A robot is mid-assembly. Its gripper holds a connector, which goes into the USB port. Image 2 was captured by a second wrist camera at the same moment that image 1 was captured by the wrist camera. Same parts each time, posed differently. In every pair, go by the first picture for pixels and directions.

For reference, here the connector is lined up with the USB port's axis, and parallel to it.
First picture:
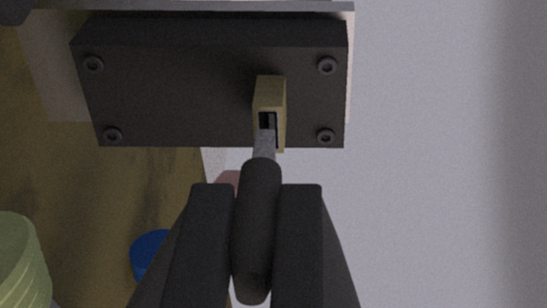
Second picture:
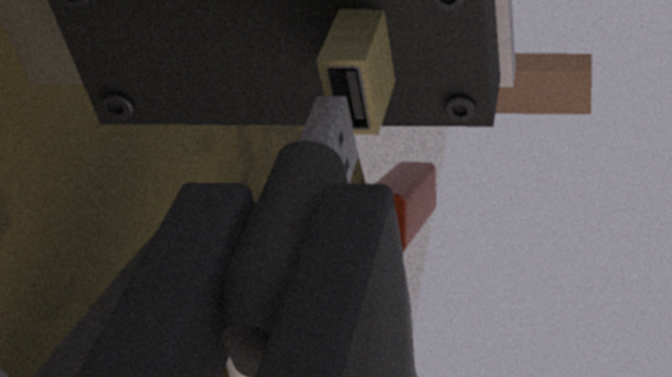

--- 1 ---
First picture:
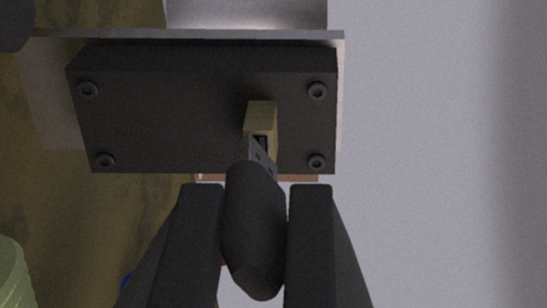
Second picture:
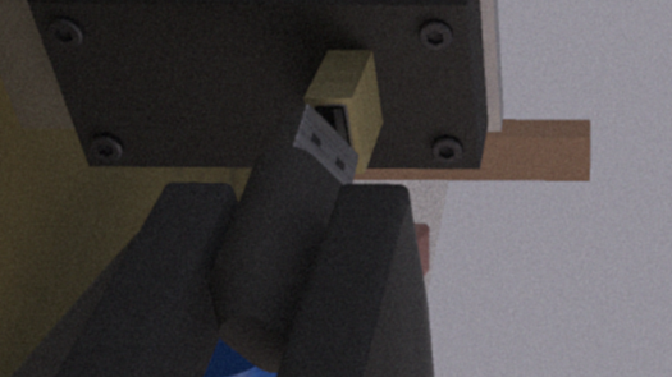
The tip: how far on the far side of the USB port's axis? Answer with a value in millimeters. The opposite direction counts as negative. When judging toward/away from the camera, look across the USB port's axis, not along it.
-4
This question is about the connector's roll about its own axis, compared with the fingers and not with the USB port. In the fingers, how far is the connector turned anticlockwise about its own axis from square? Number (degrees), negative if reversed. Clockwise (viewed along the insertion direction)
31
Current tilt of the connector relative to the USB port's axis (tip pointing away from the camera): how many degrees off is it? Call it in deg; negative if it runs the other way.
1
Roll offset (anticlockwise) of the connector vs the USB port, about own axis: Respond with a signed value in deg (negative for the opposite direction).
31

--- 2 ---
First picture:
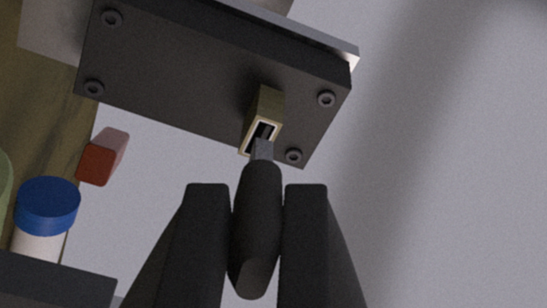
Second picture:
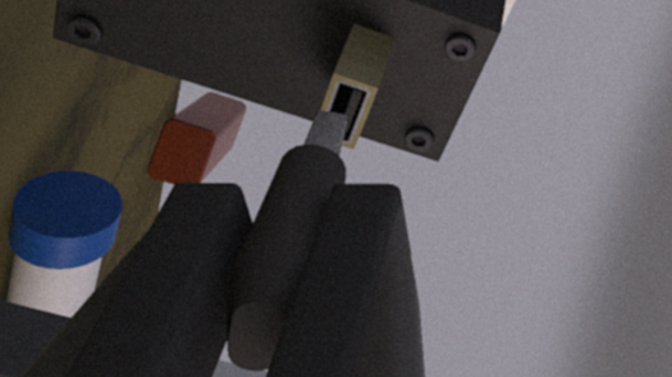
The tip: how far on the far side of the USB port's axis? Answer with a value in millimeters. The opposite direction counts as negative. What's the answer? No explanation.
-4
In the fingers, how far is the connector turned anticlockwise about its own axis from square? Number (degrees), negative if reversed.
-16
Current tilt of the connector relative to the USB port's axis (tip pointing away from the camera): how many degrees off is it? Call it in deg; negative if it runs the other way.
10
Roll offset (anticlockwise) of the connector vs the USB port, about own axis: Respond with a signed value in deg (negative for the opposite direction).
8

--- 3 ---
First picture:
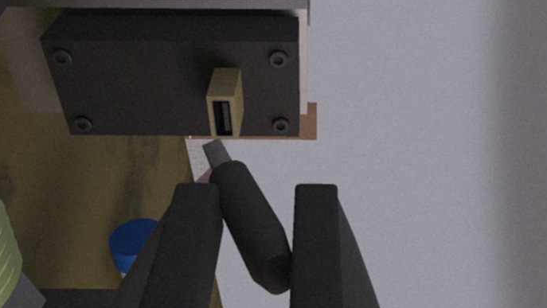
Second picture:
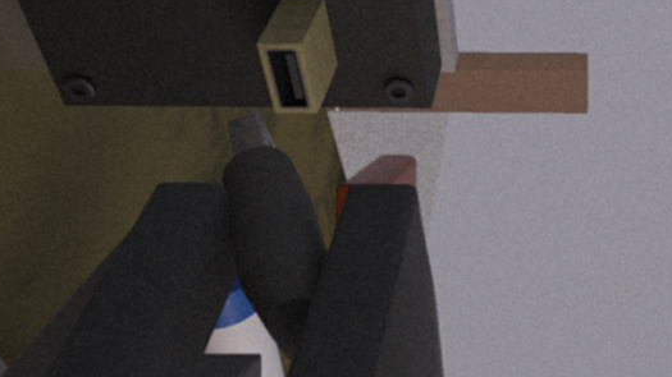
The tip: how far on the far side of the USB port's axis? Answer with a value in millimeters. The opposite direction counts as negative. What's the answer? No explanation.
-3
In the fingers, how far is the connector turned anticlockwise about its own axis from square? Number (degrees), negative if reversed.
12
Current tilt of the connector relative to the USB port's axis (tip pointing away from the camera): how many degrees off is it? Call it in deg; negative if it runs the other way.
13
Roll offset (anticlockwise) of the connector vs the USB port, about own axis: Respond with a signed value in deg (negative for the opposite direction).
10

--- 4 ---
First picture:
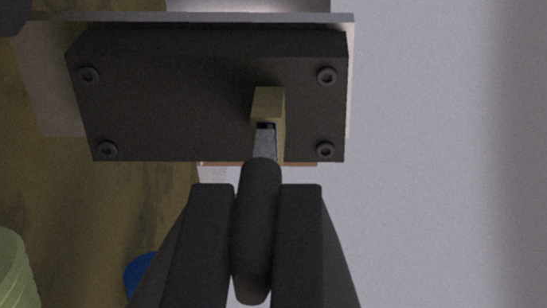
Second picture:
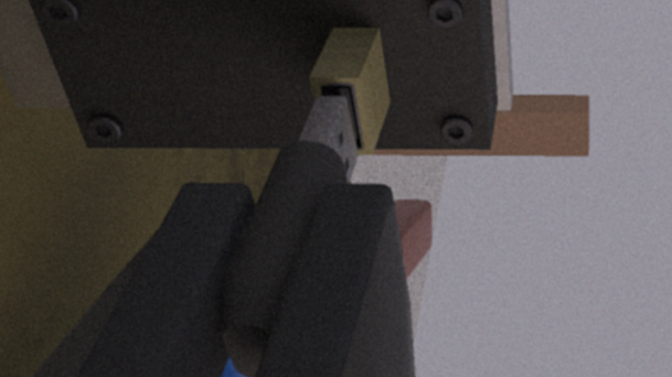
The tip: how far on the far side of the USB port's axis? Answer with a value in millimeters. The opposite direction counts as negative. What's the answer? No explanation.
0
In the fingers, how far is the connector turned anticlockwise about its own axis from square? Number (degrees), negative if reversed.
0
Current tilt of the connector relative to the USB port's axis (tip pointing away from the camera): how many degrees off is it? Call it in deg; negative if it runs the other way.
-3
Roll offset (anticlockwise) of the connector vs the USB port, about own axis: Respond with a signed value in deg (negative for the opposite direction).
0

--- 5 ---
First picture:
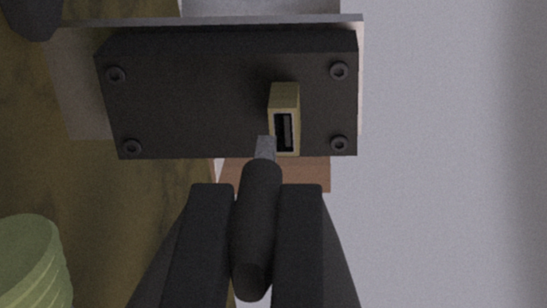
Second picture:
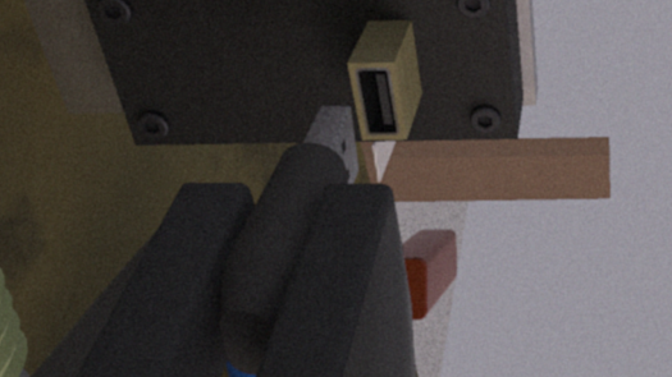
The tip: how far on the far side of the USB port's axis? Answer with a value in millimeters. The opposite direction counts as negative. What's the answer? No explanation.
1
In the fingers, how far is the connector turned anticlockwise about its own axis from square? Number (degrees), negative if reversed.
-1
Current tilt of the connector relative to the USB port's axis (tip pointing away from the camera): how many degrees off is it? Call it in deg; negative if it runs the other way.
0
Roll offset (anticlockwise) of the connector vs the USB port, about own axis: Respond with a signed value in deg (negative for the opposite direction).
-3
